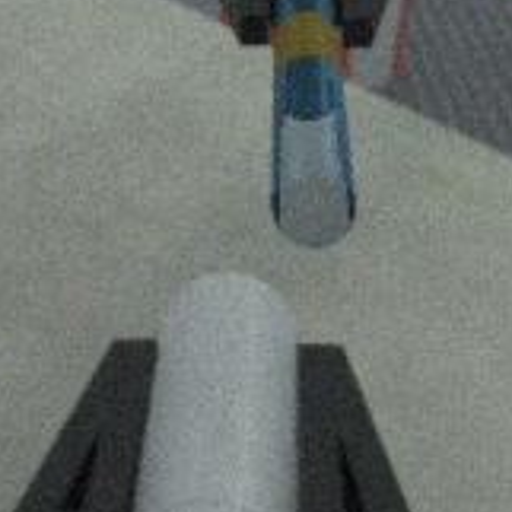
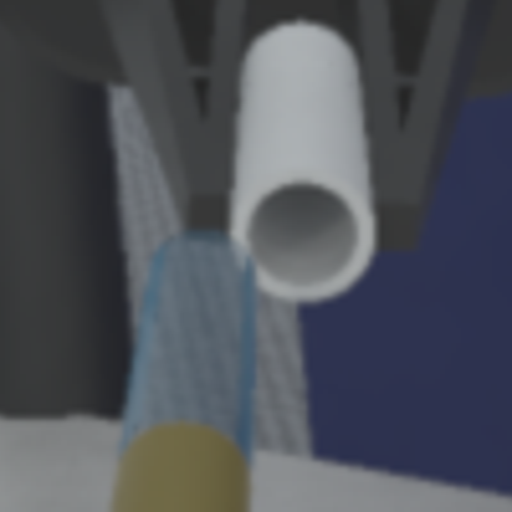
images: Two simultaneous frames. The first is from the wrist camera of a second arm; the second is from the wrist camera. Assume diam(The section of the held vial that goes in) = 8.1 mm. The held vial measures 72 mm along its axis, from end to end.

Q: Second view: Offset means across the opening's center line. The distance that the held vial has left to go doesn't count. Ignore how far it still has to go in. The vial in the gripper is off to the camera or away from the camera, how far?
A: To the camera, 3.0 mm.
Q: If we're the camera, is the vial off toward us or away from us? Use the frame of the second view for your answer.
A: toward us
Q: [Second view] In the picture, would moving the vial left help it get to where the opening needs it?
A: No
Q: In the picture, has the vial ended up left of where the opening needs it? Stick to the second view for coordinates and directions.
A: Yes
